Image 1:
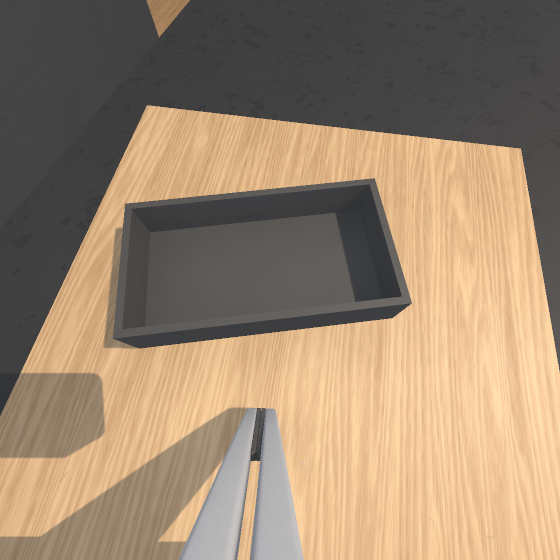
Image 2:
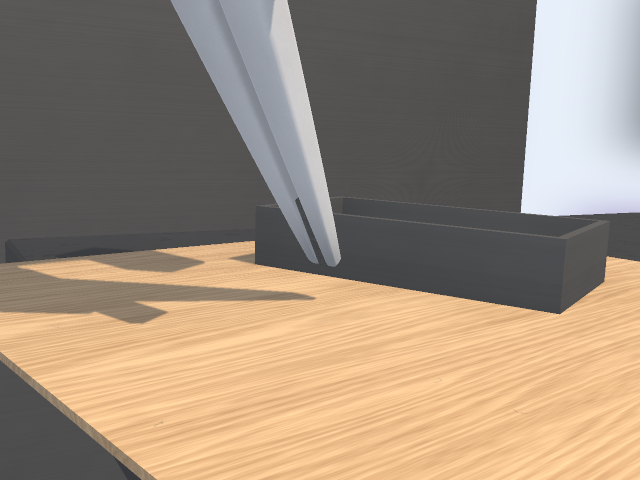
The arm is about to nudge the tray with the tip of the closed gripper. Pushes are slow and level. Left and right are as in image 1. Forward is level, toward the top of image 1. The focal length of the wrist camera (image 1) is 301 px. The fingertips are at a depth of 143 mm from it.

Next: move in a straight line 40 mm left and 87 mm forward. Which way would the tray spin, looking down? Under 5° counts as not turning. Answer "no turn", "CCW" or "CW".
CW
